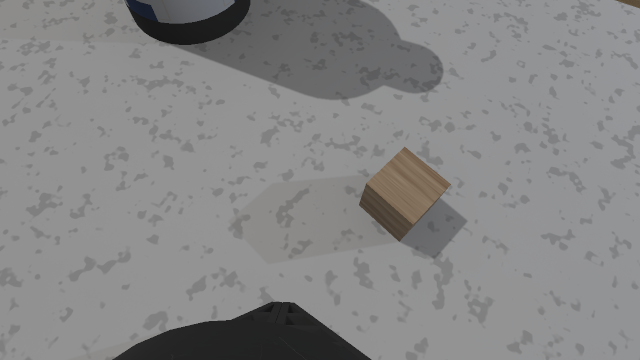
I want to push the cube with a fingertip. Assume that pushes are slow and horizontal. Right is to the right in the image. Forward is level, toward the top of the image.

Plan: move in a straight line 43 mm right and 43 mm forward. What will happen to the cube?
It slides along with almost no turn.

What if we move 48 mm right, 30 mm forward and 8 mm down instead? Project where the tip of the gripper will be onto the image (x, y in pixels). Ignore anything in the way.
[400, 242]
